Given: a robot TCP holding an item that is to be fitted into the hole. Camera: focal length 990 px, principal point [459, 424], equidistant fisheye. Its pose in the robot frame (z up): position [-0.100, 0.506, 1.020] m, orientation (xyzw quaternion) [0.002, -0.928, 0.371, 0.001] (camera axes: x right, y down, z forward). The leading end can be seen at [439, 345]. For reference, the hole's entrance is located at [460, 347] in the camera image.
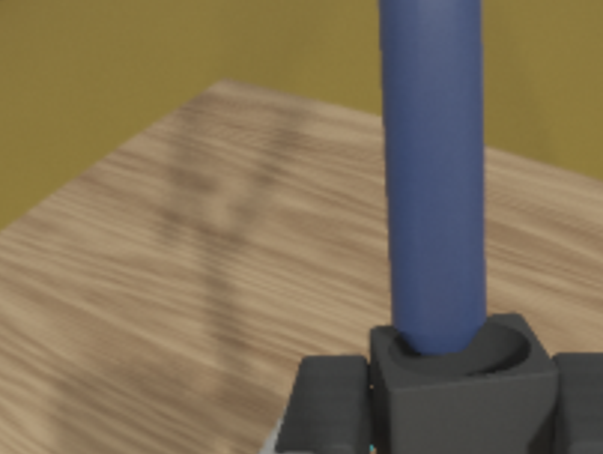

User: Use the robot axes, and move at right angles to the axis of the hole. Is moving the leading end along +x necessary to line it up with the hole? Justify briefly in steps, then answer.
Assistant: Move right ≈ 3.0 mm, along [-1.00, -0.01, 0.00]
Move to the far side ≈ 0.3 mm, along [0.01, -0.97, -0.26]
x: 3.0 × -1.0 + 0.3 × 0.01 = -3.0 mm
Answer: No
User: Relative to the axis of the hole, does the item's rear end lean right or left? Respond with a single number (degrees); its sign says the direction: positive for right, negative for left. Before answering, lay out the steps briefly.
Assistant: Leading end at [439, 345]
30 mm back along its center line: [434, 143]
If it were straight, that would be at [438, 147]
The difference has a component of 5.2 px left
At about 7.4 px/mm, that's 5.2 / 7.4 = 0.7 mm
Its rear end leans asin(0.7 / 30) = 1° that way, so its leading end points right
Answer: -1
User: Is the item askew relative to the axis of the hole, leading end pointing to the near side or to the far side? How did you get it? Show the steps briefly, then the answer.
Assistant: If it were straight, the item would be seen about 63° from end-on
It's seen about 68° from end-on
Its rear end leans 68 - 63 = 5° to the far side, so its leading end points to the near side
Answer: Near side
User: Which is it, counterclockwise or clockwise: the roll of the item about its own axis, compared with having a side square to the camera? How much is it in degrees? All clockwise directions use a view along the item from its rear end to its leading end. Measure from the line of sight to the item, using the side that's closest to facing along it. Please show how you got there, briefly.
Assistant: Across its leading end, its midline runs from [412, 348] to [467, 343]
Square to the camera, that would run from [411, 346] to [467, 344]
So it's rolled about 9° counterclockwise
Answer: 9° counterclockwise
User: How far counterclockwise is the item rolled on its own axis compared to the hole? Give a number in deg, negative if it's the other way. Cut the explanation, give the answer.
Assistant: -2
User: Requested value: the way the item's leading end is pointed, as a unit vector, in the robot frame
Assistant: [-0.02, 0.34, -0.94]
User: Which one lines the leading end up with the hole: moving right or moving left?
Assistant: Right
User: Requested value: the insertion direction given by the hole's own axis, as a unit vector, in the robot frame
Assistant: [0.00, 0.26, -0.97]
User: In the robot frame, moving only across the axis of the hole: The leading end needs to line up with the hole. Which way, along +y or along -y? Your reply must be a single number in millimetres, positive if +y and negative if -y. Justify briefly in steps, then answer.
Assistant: Move right ≈ 3.0 mm, along [-1.00, -0.01, 0.00]
Move to the far side ≈ 0.3 mm, along [0.01, -0.97, -0.26]
y: 3.0 × -0.01 + 0.3 × -0.97 = -0.3 mm
Answer: -0.3
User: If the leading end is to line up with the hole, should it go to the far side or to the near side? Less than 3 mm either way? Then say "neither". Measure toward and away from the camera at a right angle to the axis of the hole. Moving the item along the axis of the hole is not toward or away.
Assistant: neither
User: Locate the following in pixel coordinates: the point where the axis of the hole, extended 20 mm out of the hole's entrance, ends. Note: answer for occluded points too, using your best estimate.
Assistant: [460, 219]
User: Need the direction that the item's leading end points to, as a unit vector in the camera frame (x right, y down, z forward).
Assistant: [0.02, 0.90, 0.44]
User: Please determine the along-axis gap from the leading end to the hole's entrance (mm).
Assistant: 0.4
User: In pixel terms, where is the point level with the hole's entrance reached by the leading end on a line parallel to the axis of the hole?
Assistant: [439, 348]
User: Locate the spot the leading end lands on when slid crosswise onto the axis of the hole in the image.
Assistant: [460, 344]
